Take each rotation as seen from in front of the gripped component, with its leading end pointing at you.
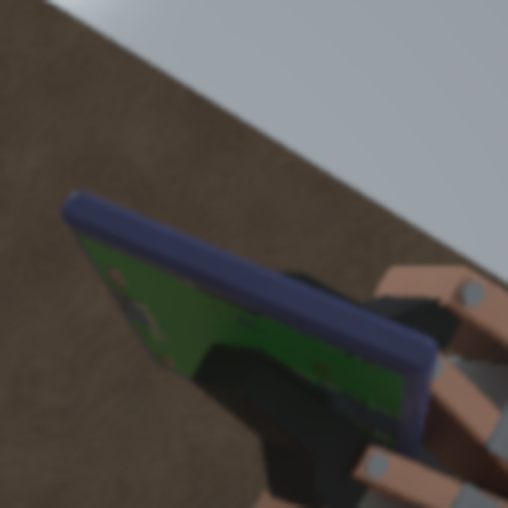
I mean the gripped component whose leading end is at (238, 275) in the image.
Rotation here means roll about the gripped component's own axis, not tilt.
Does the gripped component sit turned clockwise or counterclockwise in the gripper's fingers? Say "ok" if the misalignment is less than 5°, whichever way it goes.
ok
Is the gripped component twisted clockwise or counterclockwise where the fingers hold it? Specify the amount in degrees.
counterclockwise, 2°
